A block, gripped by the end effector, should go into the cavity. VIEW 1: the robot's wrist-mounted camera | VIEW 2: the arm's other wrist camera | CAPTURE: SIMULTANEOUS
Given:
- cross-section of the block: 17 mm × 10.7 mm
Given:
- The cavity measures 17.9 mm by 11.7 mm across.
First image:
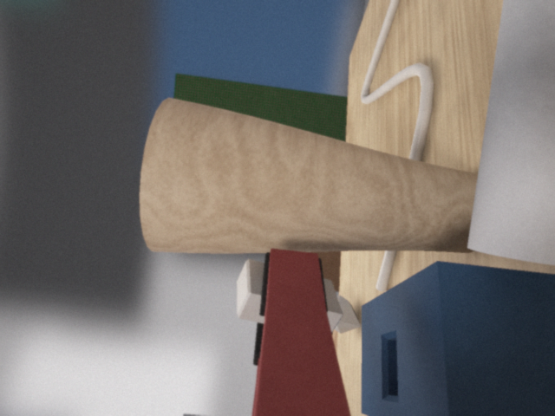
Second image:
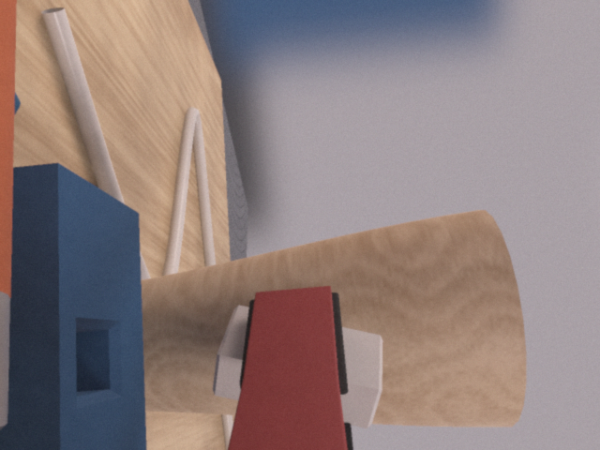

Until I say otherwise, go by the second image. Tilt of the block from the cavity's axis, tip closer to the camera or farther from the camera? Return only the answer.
closer
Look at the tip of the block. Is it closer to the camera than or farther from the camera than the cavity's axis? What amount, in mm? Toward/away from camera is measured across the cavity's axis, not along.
17.0 mm farther
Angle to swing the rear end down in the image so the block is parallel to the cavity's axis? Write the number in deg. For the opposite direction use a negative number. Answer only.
-17
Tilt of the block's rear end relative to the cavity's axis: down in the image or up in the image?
down
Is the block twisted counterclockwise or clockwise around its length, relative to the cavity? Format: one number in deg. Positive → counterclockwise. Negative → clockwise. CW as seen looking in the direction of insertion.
39
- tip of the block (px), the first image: [331, 308]
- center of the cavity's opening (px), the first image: [389, 365]
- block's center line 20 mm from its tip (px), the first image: [279, 295]
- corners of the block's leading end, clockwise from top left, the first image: [332, 283], [343, 314], [330, 334], [321, 302]
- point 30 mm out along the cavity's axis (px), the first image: [299, 357]
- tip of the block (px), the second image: [223, 347]
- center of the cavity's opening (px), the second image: [100, 360]
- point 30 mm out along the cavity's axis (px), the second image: [260, 346]
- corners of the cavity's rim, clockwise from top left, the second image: [80, 327], [117, 329], [118, 388], [81, 397]
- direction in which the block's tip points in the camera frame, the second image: [-0.98, -0.20, 0.04]
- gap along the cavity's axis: 19.9 mm
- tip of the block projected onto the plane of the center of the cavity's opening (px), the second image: [131, 355]
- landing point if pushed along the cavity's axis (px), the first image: [387, 313]
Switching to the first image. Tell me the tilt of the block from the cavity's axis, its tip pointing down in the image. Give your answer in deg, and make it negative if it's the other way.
6
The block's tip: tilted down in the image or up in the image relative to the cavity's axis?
down
